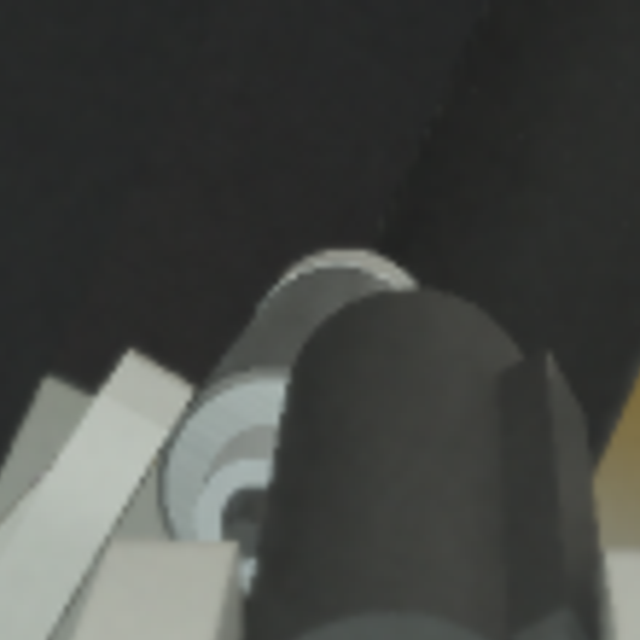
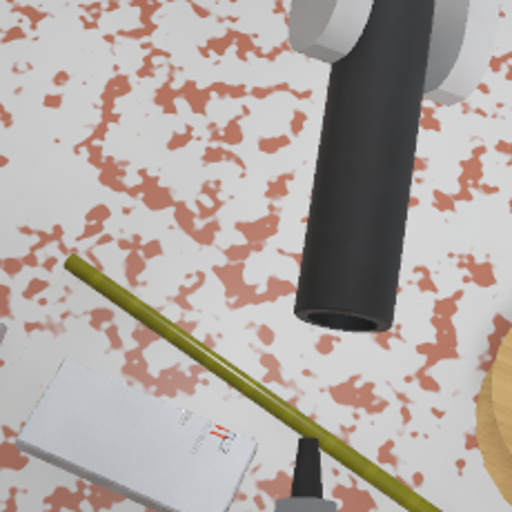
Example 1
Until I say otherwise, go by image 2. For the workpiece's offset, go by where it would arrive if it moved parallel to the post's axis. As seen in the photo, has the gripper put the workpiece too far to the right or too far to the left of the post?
It has put it too far to the right.

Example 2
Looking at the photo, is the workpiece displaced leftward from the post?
No

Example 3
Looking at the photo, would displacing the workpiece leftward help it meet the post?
Yes

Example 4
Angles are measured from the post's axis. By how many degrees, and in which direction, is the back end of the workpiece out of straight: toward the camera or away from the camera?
7°, toward the camera

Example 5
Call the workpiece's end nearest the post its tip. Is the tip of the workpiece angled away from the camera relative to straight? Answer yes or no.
yes

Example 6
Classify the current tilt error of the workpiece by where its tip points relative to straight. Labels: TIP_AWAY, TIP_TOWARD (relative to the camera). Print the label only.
TIP_AWAY

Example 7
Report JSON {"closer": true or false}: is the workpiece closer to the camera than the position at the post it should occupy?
{"closer": false}

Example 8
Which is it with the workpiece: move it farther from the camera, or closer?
Move it closer to the camera, 13.1 mm.

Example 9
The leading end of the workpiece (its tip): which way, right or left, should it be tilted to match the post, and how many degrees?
Right, 6°
